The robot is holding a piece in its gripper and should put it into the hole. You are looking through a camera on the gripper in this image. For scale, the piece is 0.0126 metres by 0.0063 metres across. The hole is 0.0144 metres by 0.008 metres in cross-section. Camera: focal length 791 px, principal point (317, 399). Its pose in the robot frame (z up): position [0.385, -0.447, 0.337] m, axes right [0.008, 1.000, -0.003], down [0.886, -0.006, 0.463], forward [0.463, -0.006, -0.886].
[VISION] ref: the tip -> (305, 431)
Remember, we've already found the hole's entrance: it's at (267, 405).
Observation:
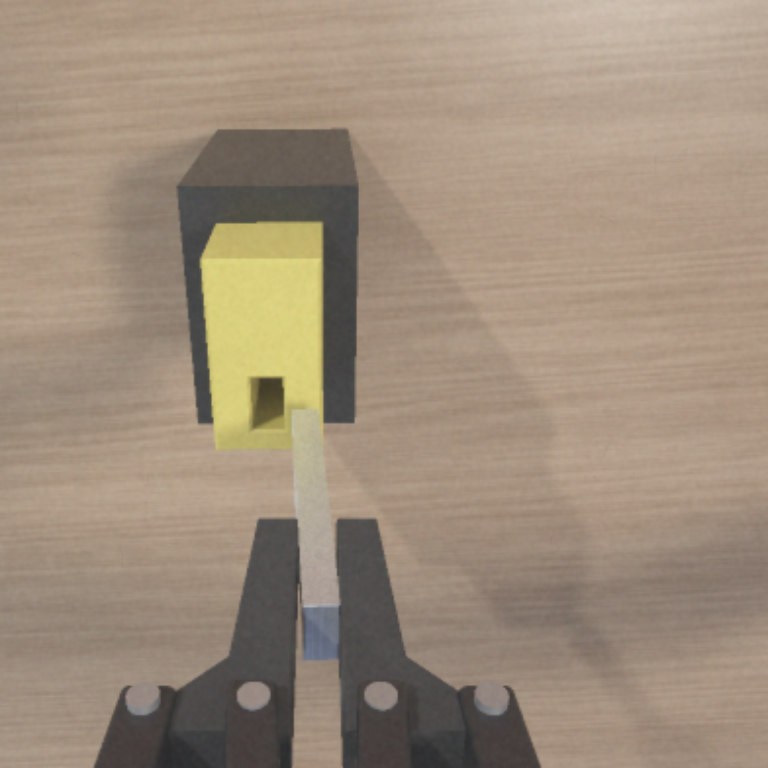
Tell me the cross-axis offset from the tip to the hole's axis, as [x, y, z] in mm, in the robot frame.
[-4.6, -9.2, 0.0]
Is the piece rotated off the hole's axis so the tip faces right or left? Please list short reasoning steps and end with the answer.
Tip at (305, 431)
50 mm back along its center line: (316, 569)
If it were straight, that would be at (300, 566)
The difference has a component of 15.8 px right
At about 5.39 px/mm, that's 15.8 / 5.39 = 2.9 mm
Its back end leans asin(2.9 / 50) = 3° that way, so its tip points left
=> left
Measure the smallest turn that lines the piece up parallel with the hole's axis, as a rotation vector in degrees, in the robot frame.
[3, -1, 0]
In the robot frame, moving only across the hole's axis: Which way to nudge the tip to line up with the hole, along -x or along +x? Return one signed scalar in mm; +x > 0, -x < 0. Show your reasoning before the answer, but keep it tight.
Move right ≈ -9.6 mm, along [0.09, 1.00, 0.00]
Move to the far side ≈ -3.7 mm, along [1.00, -0.09, 0.00]
x: -9.6 × 0.09 + -3.7 × 1.0 = -4.6 mm
=> -4.6
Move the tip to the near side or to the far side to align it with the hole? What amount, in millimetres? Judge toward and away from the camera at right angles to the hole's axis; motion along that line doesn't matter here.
3.7 mm to the near side
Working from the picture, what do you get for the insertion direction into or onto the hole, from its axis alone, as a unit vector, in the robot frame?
[0.00, 0.00, -1.00]
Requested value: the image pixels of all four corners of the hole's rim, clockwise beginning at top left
(249, 378), (283, 378), (284, 430), (252, 430)
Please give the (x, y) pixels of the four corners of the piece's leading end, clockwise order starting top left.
(291, 408), (318, 408), (318, 453), (292, 453)
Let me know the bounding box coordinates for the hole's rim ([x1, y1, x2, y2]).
[249, 378, 284, 430]
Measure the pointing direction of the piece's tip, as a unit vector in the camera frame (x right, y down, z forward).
[-0.05, -0.48, 0.88]
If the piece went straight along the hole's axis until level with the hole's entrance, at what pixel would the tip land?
(305, 421)
